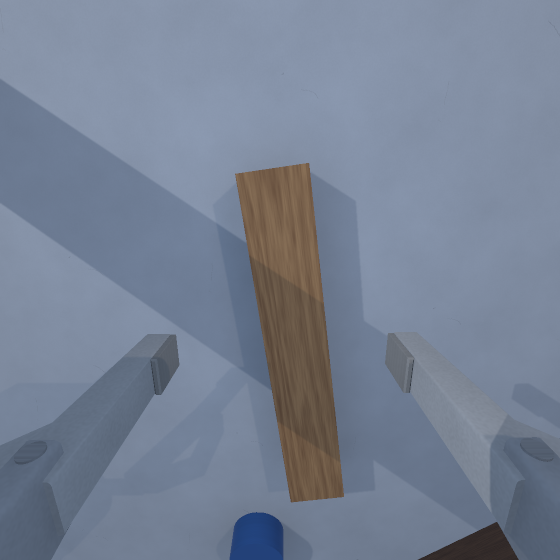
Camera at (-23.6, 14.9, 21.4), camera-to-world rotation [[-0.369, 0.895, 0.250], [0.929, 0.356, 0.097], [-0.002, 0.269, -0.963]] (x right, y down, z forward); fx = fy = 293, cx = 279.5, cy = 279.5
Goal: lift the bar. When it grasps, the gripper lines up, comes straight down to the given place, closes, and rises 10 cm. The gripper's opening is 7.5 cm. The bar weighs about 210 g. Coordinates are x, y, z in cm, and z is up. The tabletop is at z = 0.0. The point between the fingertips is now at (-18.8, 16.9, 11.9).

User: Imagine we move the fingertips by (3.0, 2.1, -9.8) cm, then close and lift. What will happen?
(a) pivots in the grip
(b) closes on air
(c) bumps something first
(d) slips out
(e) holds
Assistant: e

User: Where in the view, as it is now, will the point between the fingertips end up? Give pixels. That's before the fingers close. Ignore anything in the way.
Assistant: (292, 325)

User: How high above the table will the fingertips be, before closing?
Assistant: 2.1 cm
